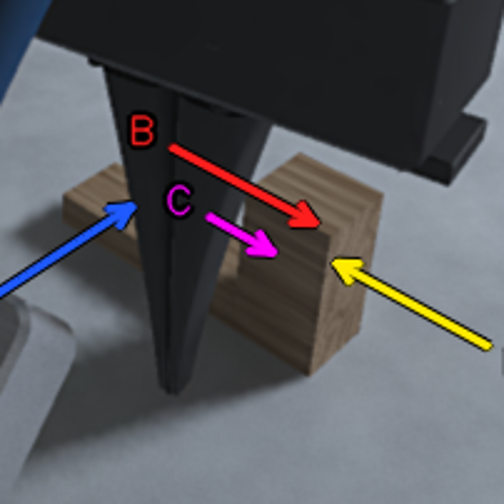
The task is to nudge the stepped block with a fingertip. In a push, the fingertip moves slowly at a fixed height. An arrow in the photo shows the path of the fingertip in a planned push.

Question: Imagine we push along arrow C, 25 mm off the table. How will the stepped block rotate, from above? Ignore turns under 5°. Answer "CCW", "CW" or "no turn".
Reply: no turn
